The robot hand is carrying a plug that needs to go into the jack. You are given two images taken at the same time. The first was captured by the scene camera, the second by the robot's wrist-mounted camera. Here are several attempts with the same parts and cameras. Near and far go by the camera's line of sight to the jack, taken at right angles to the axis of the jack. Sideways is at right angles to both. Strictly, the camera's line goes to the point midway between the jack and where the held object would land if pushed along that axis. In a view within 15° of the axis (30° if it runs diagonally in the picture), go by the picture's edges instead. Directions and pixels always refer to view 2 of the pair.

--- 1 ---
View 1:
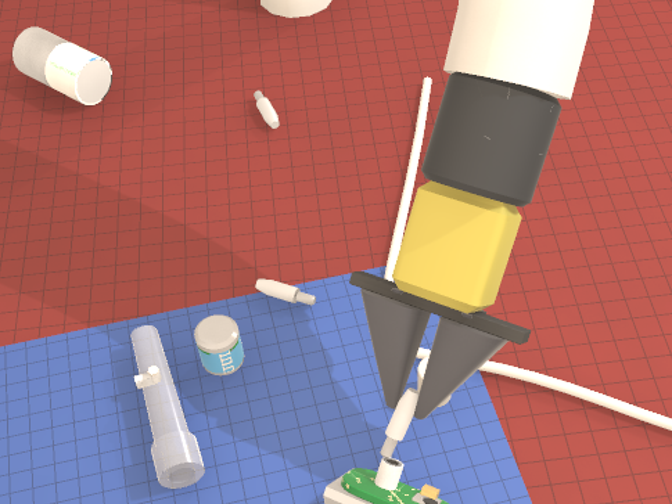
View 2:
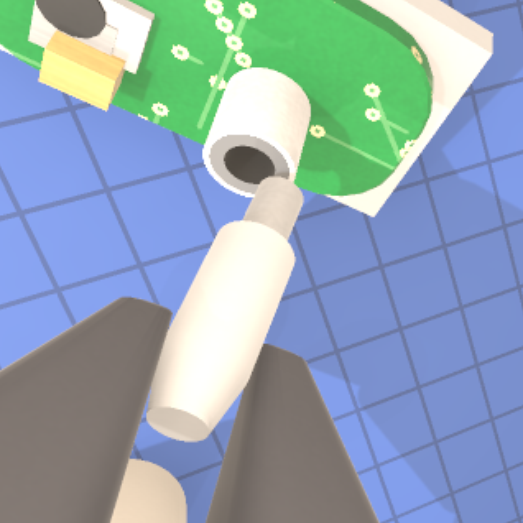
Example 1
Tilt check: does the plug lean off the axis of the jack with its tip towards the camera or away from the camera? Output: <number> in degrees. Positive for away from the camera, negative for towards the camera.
2

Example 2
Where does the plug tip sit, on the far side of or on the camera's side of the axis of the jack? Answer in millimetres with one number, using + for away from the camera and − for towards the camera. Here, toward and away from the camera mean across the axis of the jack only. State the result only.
1

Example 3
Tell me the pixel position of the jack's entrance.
[249, 165]

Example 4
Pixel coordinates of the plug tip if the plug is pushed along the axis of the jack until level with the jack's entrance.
[285, 182]

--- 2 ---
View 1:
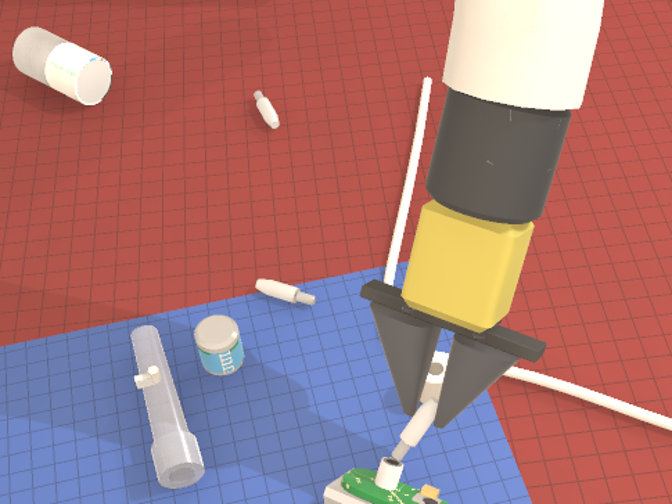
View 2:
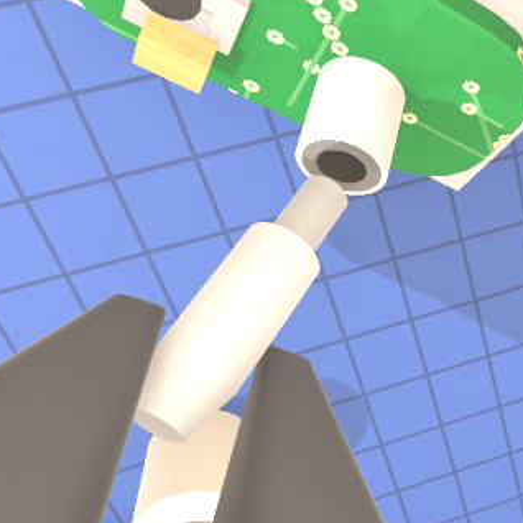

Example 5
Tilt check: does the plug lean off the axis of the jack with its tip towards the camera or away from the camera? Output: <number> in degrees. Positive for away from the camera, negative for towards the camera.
4

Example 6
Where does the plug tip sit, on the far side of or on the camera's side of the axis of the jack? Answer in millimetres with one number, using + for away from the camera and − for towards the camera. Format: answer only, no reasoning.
3

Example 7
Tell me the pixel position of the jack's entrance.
[341, 166]

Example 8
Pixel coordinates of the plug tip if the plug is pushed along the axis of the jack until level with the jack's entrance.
[332, 180]

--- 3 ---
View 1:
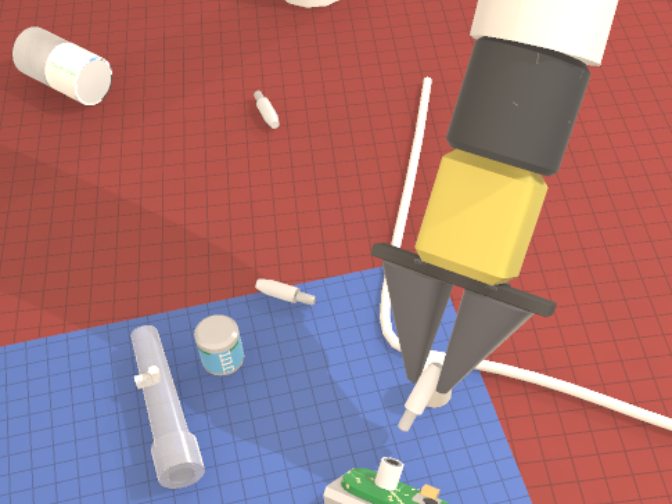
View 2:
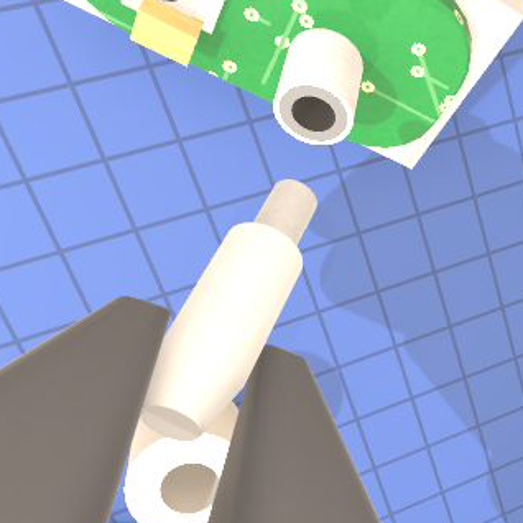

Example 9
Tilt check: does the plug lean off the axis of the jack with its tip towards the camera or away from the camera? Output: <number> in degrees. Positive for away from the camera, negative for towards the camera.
2

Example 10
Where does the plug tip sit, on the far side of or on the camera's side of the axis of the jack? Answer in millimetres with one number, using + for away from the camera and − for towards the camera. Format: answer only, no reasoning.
-2

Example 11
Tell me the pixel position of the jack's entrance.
[313, 114]

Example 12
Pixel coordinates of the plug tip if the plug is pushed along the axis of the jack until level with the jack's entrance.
[318, 103]
